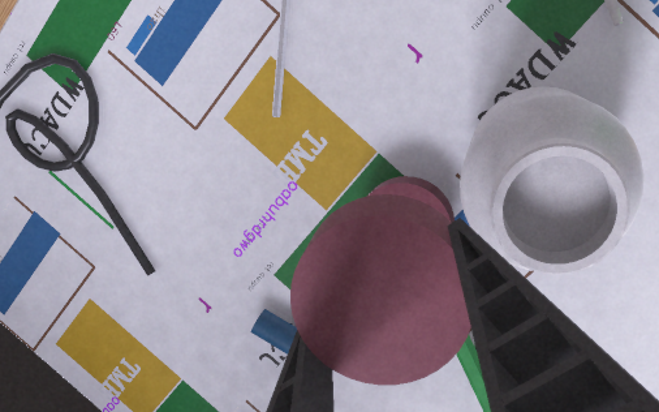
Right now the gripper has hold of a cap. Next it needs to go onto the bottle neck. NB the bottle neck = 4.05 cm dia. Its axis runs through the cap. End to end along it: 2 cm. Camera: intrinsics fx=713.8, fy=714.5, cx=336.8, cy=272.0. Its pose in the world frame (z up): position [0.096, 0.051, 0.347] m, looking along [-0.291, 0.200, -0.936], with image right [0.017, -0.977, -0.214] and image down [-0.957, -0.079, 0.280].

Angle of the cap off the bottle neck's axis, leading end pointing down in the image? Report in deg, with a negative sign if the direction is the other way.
-5

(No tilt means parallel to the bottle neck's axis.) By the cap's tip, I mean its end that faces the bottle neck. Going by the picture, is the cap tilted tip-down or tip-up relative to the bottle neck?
tip-up

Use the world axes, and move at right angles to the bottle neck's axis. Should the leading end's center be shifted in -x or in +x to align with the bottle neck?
+x

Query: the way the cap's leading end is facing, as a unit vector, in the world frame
[0.08, 0.07, -0.99]

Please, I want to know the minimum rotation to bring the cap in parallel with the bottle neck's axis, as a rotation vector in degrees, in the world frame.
[-4, 5, 0]

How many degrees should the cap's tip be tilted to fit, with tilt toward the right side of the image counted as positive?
4°

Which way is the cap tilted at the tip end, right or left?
Left

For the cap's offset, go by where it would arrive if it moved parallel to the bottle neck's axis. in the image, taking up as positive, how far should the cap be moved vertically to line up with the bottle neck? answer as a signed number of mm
+14.3 mm

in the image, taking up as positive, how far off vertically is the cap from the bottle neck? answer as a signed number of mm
-14.3 mm

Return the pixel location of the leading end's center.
[387, 275]

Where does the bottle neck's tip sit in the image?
[558, 211]

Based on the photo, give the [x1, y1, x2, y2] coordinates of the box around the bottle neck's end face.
[493, 146, 626, 272]

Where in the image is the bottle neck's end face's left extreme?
[493, 208]

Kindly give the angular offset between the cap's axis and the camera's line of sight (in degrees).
22°

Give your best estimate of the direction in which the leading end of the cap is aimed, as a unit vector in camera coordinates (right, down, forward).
[0.15, -0.36, 0.92]

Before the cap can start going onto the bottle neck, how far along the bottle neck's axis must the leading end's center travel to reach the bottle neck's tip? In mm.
Can't tell exactly from nearly end-on: roughly 23 to 47 mm. A look from the side would settle it.

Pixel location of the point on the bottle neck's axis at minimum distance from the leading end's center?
[567, 234]

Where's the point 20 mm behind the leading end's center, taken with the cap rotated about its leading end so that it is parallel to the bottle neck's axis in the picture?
[375, 297]

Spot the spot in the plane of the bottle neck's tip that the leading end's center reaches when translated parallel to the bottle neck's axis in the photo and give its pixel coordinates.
[401, 248]
